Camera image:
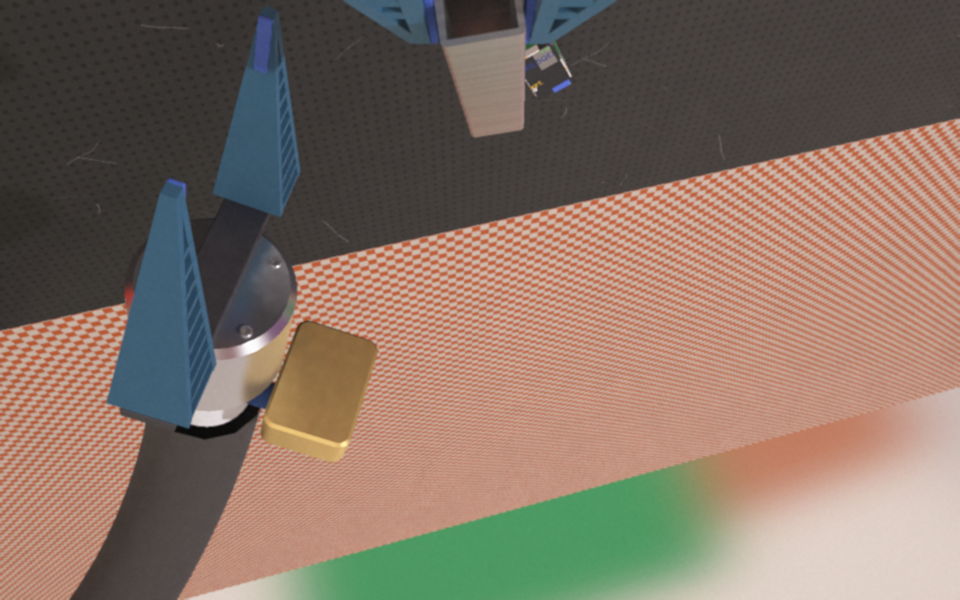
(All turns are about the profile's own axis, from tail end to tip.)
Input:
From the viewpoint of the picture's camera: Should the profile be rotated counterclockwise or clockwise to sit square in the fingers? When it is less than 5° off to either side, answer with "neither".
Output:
Clockwise
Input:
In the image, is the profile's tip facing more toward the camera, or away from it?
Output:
Away
